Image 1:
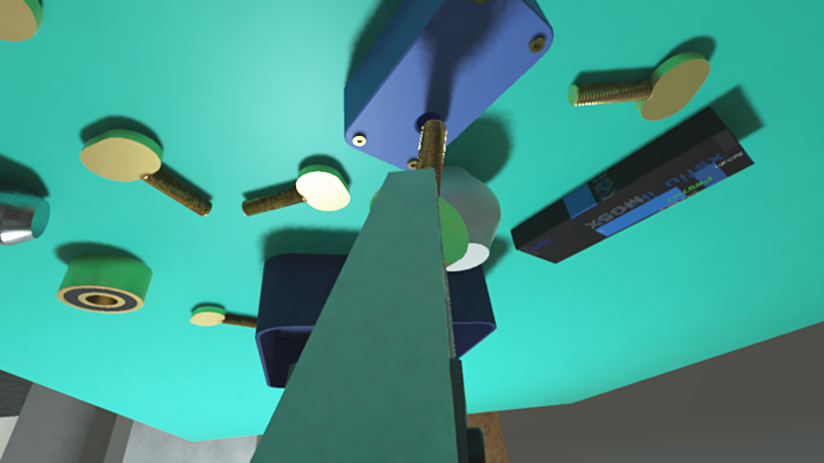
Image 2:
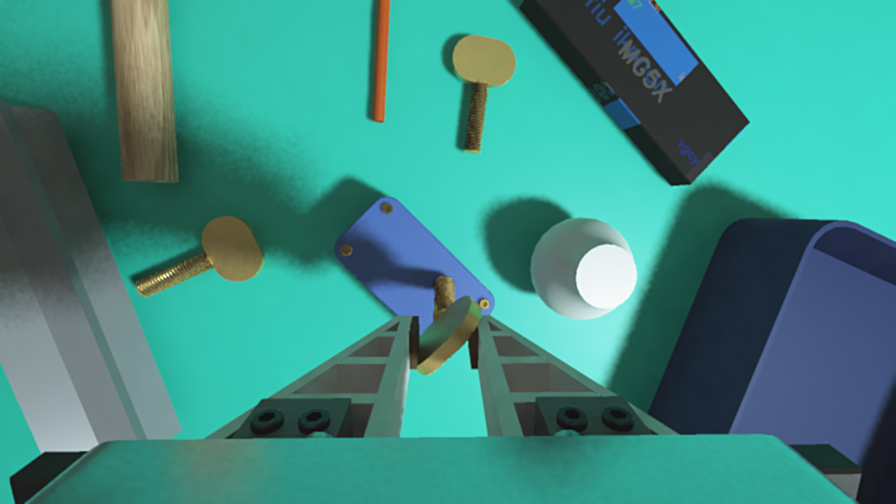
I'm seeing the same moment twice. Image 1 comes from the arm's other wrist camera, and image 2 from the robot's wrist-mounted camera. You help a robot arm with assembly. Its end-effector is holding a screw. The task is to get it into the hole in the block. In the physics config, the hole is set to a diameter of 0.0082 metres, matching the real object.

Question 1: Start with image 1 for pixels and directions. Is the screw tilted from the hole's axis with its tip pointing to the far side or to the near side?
Far side

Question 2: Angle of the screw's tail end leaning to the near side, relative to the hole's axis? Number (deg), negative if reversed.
8

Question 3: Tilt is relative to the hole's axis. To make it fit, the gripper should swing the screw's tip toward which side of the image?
Left

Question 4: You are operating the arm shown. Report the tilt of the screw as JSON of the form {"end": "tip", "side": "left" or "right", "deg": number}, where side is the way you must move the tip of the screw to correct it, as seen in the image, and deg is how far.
{"end": "tip", "side": "left", "deg": 12}
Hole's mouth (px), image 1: (429, 124)
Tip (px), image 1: (434, 128)
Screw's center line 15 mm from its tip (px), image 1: (430, 159)
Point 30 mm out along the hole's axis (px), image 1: (443, 195)
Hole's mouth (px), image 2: (443, 286)
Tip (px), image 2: (444, 284)
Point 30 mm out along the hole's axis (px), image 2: (453, 303)
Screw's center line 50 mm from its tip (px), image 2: (444, 352)
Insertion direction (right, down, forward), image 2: [-0.14, -0.08, 0.99]
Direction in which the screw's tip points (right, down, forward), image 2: [-0.02, -0.30, 0.95]
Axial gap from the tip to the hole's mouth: 0.002 m
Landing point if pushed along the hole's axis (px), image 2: (443, 283)
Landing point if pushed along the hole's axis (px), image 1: (433, 123)
